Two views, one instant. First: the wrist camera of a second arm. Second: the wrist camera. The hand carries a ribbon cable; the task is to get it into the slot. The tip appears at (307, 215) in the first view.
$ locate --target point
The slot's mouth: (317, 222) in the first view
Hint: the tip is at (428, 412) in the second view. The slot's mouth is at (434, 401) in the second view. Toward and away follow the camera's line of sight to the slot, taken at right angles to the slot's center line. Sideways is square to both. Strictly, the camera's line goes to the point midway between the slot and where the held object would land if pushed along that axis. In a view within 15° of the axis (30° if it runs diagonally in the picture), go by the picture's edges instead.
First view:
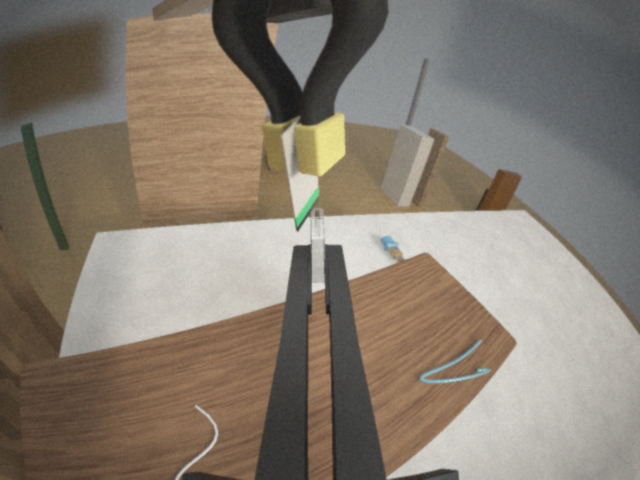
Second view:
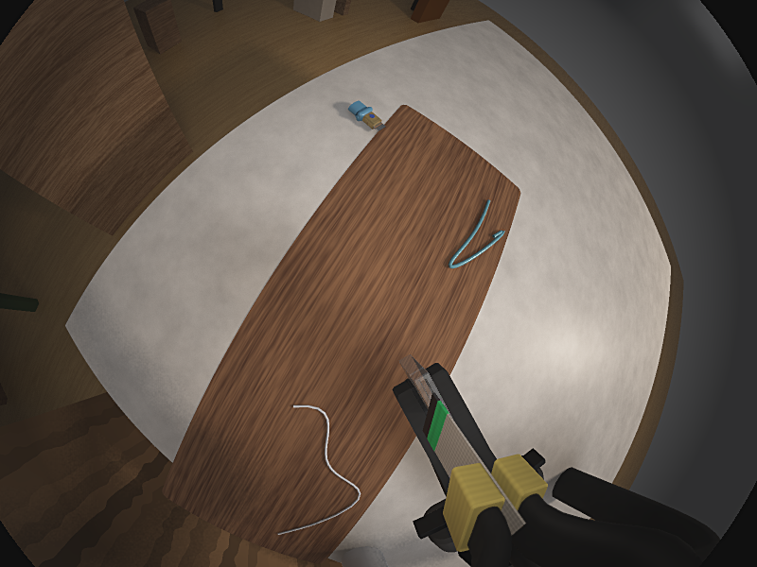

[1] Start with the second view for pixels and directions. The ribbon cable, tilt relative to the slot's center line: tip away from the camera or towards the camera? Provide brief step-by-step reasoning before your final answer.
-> Tip at (428, 412)
20 mm back along its center line: (456, 457)
If it were straight, that would be at (449, 443)
The difference has a component of 18.6 px away from the camera
At about 2.57 px/mm, that's 18.6 / 2.57 = 7.2 mm
Its rear end leans asin(7.2 / 20) = 21° that way, so its tip points towards the camera
So: Towards

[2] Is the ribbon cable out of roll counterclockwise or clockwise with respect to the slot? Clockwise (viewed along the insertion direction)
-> Clockwise

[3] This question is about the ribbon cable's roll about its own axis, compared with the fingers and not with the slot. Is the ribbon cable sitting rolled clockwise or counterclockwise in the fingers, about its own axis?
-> Clockwise

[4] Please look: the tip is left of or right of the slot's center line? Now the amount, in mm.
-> Left, 3.9 mm
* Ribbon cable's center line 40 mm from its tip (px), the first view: (301, 142)
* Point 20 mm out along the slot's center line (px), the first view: (316, 180)
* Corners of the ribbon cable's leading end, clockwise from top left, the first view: (316, 199), (318, 200), (298, 232), (296, 231)
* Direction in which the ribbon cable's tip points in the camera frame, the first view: [0.04, 0.49, 0.87]
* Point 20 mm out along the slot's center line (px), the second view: (456, 428)
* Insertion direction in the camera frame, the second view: [-0.08, 0.02, 1.00]
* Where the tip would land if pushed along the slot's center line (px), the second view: (425, 408)
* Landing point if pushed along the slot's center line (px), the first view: (308, 222)
